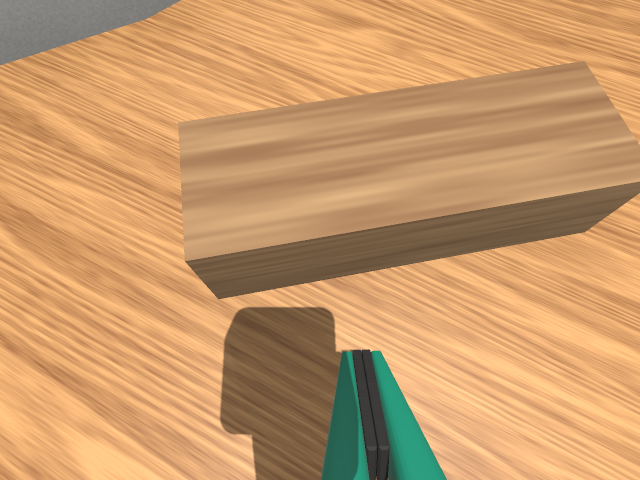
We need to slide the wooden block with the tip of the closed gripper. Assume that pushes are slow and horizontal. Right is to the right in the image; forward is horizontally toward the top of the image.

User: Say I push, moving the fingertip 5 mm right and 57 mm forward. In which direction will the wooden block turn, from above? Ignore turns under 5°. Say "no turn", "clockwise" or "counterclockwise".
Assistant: clockwise
